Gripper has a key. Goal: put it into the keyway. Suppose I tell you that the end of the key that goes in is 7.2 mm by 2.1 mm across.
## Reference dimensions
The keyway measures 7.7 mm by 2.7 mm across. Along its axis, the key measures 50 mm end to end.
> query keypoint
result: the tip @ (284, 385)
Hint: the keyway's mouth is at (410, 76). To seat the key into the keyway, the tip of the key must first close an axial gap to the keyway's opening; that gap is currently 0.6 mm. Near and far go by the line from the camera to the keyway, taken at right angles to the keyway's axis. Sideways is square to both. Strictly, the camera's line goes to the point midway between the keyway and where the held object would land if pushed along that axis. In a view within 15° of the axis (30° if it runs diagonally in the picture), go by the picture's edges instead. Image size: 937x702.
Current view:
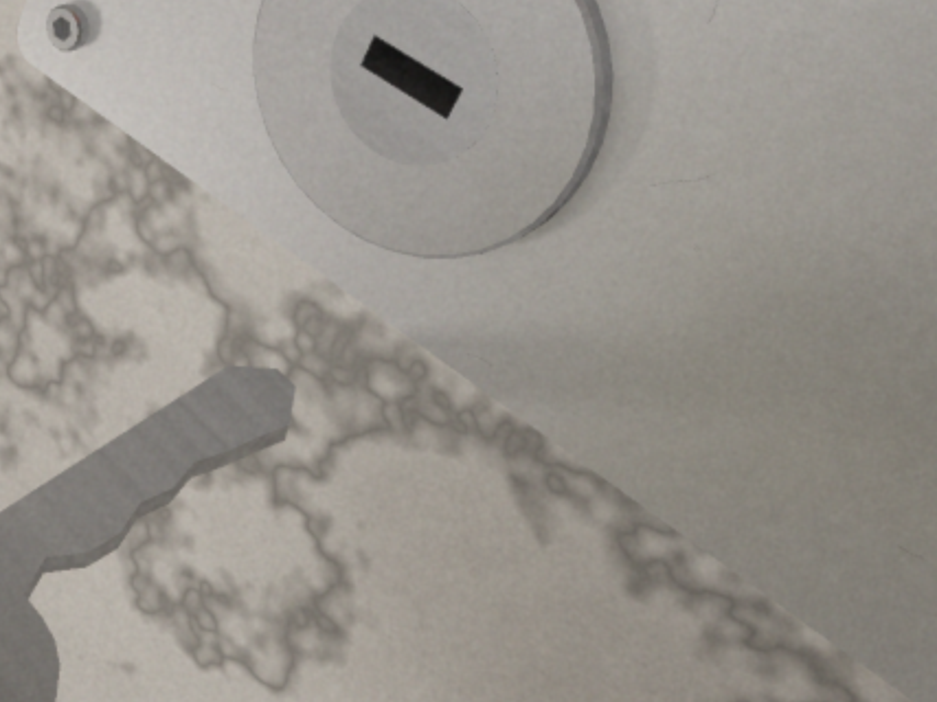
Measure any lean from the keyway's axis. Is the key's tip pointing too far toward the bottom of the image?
No

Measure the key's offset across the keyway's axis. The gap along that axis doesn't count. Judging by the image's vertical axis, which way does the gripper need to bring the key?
Up

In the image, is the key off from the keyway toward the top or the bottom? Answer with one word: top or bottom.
bottom

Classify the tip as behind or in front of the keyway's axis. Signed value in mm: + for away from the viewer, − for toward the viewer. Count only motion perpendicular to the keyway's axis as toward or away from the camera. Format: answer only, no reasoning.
22.9

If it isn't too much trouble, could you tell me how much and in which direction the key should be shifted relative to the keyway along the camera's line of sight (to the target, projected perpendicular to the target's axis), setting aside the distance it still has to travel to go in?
22.9 mm toward the camera

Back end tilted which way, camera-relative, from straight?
Away from the camera.

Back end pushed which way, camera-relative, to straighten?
Toward the camera.

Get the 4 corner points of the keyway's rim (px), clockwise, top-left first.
(374, 34), (463, 88), (447, 120), (360, 65)

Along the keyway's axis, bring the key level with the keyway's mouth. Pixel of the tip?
(288, 382)

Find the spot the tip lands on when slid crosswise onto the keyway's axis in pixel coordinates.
(406, 78)
